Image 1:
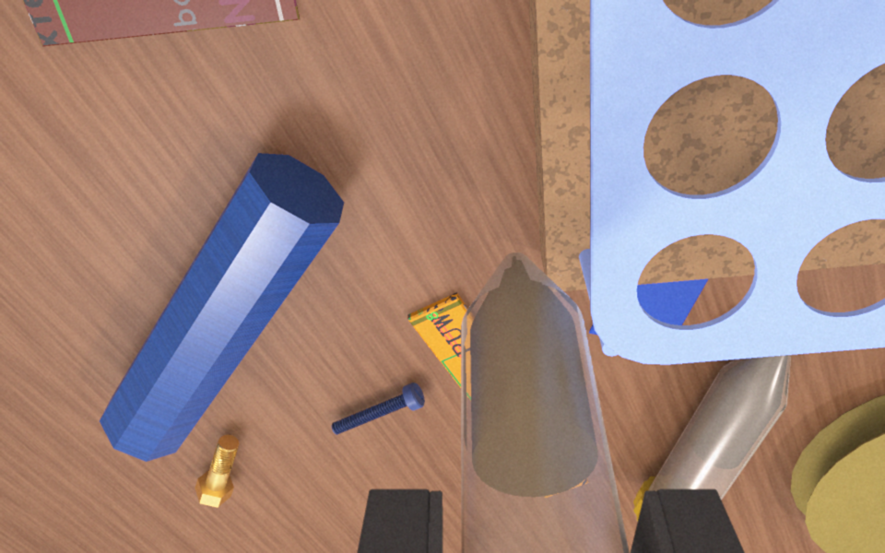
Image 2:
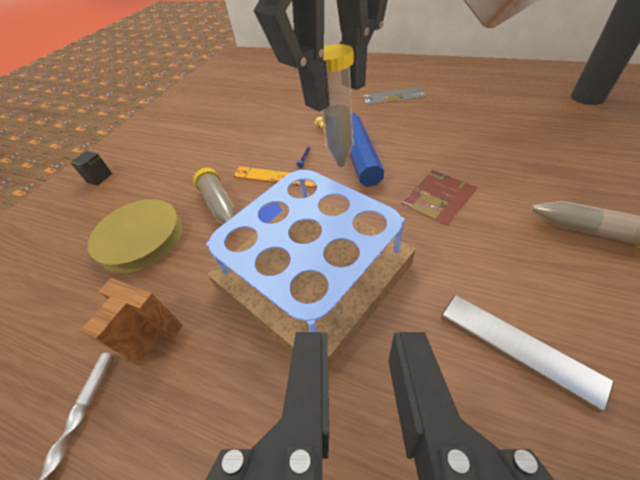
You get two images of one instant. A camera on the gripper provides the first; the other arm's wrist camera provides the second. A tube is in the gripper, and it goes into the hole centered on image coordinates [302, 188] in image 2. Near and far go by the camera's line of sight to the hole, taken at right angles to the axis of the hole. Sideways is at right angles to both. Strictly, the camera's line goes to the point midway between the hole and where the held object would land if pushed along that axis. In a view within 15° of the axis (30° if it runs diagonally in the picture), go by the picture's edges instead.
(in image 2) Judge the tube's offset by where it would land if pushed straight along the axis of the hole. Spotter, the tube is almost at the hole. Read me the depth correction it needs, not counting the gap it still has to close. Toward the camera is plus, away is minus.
+20 mm
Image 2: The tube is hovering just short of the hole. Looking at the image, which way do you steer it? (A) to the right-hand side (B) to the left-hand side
B
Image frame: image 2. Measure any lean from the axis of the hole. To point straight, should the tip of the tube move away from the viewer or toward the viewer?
away
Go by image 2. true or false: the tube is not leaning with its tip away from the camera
true
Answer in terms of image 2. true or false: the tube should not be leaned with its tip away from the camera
false
